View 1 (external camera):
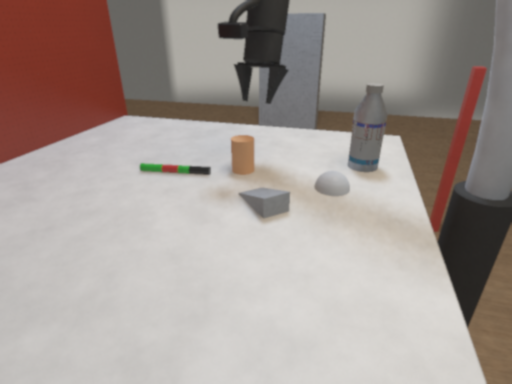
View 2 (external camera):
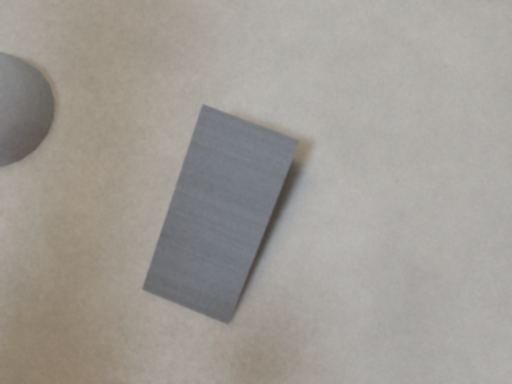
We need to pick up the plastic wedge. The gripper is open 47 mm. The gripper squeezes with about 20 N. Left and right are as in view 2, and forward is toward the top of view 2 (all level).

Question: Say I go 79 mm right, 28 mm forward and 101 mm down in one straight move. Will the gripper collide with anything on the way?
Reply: Yes
